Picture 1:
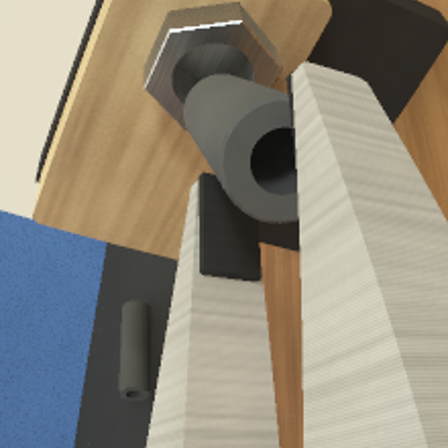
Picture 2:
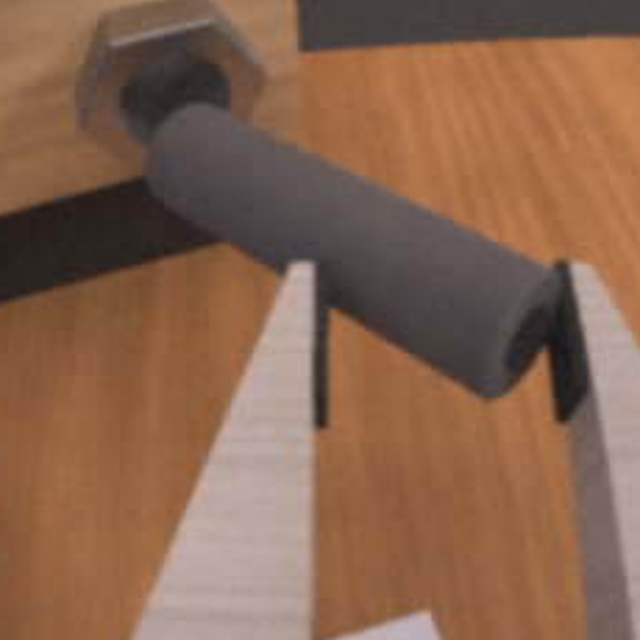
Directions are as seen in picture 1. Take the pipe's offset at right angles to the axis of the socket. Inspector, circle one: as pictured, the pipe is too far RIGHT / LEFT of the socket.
Right

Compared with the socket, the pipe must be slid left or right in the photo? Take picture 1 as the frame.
Left

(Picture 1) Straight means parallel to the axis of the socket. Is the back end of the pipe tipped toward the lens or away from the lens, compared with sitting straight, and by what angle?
Toward the lens, 29°

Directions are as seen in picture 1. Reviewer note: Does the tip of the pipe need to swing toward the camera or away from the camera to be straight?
The tip needs to swing 29° toward the camera.

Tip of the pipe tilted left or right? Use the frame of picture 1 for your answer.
Left

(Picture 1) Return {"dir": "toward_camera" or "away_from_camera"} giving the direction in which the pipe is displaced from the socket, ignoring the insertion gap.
{"dir": "away_from_camera"}

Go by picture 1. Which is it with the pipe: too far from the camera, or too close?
Too far from the camera, 0.8 mm.

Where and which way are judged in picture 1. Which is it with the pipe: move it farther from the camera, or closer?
Move it closer to the camera, 0.8 mm.
